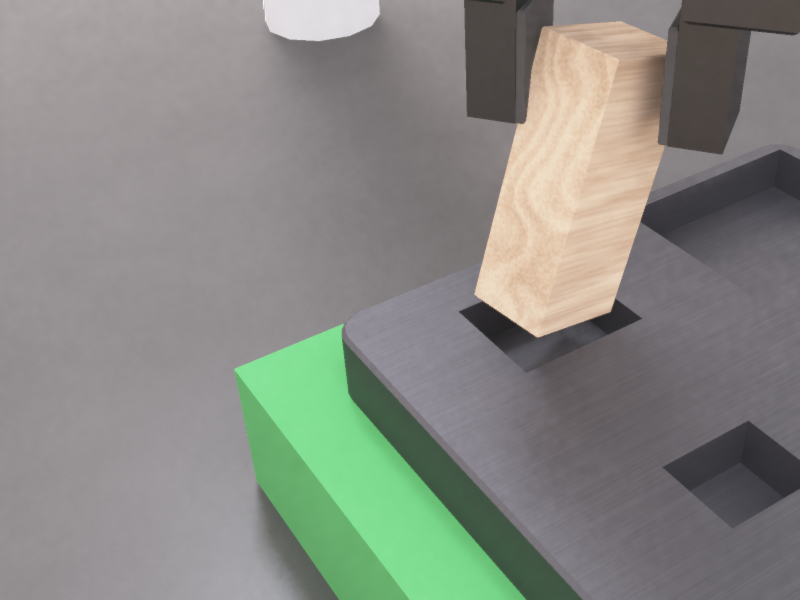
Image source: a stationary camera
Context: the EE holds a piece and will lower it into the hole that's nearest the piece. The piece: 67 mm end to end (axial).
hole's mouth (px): [549, 315]
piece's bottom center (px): [542, 304]
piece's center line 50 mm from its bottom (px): [598, 112]
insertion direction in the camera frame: [0.06, 0.80, 0.60]
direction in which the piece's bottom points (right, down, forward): [-0.19, 0.86, 0.48]
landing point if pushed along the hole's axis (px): [542, 318]
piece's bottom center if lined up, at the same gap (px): [549, 300]
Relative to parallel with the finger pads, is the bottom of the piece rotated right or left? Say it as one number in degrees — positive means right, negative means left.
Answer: -10
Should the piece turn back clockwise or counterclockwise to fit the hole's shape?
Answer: clockwise
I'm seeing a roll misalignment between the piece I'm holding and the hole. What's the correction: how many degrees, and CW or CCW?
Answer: 10° CW
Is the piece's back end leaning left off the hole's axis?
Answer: no
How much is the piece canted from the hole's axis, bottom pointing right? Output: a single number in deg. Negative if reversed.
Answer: -13
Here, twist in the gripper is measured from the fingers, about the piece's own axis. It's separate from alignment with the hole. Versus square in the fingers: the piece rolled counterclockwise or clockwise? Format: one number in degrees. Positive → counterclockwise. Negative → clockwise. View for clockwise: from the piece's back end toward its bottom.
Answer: -24
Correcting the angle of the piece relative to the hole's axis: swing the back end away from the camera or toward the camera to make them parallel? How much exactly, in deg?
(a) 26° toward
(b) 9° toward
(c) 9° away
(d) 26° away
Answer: b
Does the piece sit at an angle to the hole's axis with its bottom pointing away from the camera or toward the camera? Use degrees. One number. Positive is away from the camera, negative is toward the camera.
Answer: -9
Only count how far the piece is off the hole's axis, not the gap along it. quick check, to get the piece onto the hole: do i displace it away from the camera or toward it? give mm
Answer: away from the camera, 1 mm
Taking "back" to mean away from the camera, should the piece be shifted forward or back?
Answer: back
